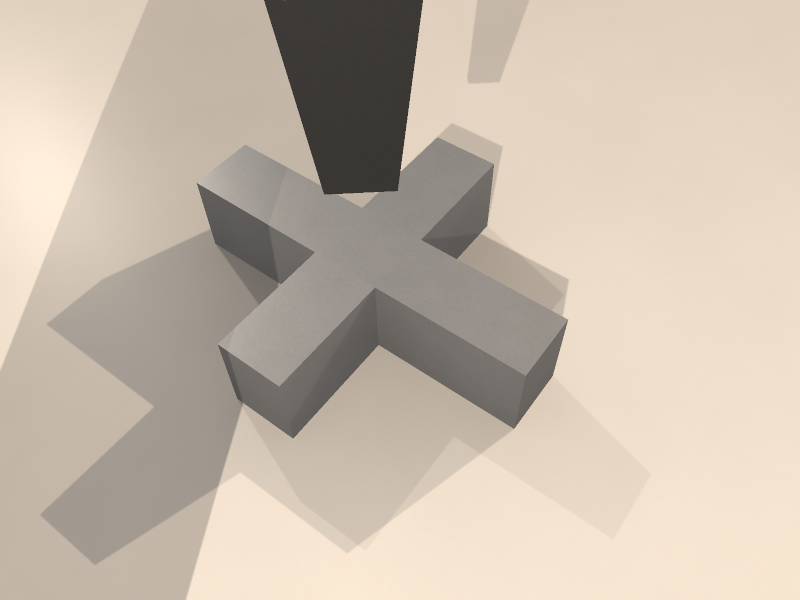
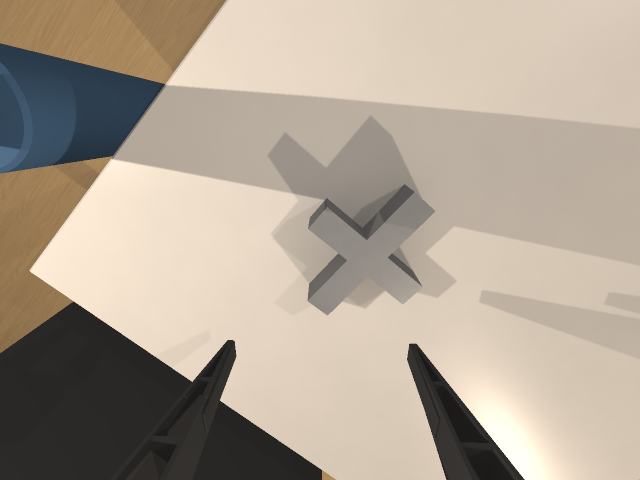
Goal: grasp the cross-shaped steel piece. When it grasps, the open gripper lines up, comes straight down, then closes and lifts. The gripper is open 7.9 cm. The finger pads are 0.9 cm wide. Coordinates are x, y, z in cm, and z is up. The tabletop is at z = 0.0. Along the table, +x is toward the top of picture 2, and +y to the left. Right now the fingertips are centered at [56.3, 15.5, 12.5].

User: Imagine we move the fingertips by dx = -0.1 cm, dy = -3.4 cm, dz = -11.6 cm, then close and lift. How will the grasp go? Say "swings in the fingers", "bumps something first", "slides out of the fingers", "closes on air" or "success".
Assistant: success

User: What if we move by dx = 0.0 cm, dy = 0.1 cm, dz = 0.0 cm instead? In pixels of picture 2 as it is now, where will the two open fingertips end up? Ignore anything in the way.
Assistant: [234, 348] and [406, 351]

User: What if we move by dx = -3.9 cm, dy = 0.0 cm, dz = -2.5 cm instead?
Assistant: [254, 372] and [389, 375]

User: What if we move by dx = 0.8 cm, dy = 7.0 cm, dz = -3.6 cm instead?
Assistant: [128, 291] and [268, 293]
